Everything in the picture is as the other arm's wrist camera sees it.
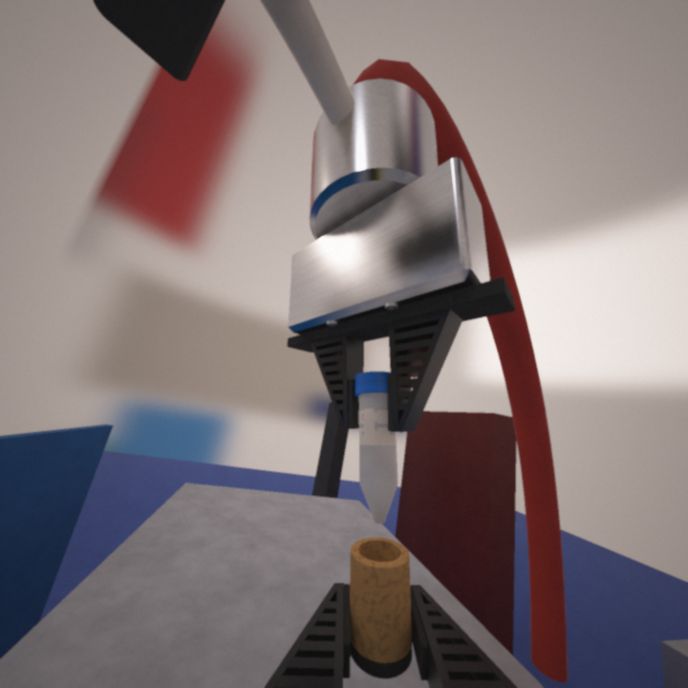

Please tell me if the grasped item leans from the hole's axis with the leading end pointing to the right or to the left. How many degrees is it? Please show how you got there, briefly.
Leading end at [379, 522]
50 mm back along its center line: [376, 399]
If it were straight, that would be at [378, 398]
The difference has a component of 2.2 px to the left
At about 2.2 px/mm, that's 2.2 / 2.2 = 1.0 mm
Its rear end leans asin(1.0 / 50) = 1° that way, so its leading end points to the right
Answer: Right, 1°

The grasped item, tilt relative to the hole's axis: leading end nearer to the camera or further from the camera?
Nearer
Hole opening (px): [379, 550]
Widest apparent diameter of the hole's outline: 43 px
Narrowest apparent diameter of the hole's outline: 21 px
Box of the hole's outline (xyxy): [358, 540, 400, 561]
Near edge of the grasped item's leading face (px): [379, 523]
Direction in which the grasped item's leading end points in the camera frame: [-0.01, 0.96, -0.29]
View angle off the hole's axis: 66°
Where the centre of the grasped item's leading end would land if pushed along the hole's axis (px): [379, 552]
